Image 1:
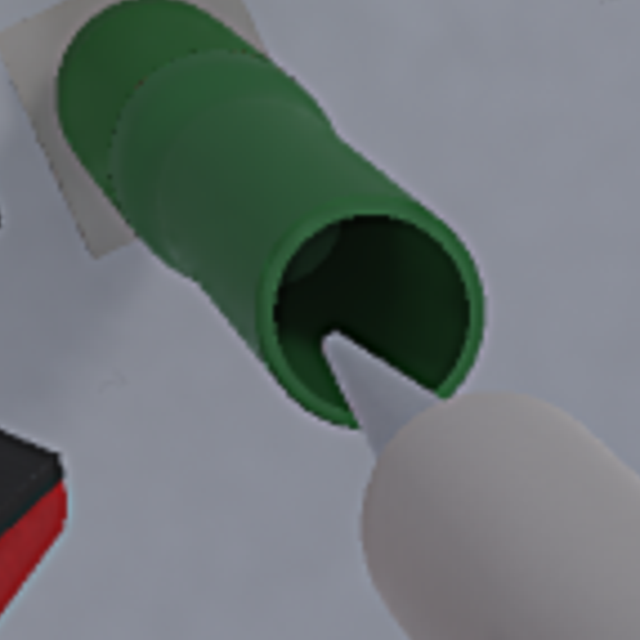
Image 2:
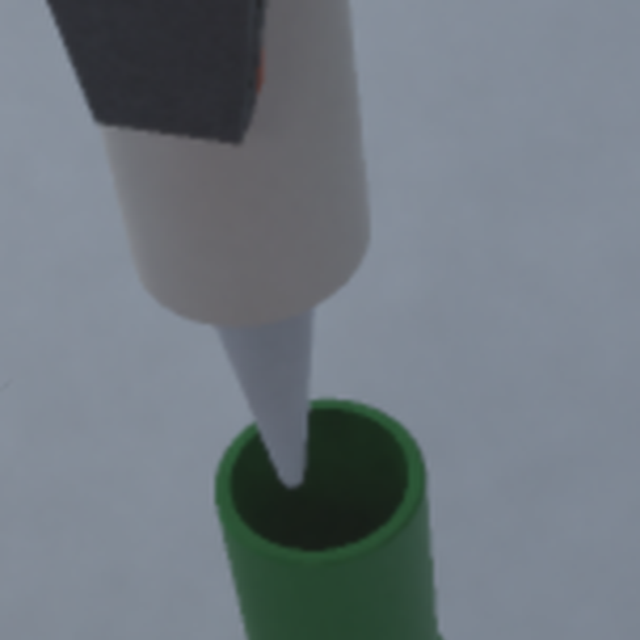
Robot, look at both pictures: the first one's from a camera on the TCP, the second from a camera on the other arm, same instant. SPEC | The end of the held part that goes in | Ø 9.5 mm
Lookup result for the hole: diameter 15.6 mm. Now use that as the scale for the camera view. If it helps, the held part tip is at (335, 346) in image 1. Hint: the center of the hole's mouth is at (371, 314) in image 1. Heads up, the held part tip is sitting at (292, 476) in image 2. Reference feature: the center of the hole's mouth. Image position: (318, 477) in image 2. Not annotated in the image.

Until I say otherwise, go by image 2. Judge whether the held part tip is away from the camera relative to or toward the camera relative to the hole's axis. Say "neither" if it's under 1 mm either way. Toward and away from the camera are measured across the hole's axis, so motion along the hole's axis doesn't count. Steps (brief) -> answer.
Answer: Image 2: tip at (292, 476), hole at (318, 477)
Image 1: tip at (335, 346), hole at (371, 314)
Let g be the gap along the axis, d the offset away from image 2's camera, and s the offset to the right in image 2
s ≈ -2.2 mm
In image 2 it looks 0.4 mm out along the axis: 0.61 g + 0.79 d + 0.01 s = 0.4
In image 1 it looks -3.7 mm across the axis (right is positive): 0.89 d - 0.45 s = -3.7
Solving: g = 7.5 mm, d = -5.3 mm
Final answer: toward
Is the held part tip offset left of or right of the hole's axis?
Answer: left
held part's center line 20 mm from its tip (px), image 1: (442, 468)
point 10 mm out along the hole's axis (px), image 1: (423, 365)
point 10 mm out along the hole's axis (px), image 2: (307, 404)
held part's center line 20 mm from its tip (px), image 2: (263, 313)
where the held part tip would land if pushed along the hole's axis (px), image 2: (301, 529)
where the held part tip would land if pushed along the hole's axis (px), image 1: (300, 308)
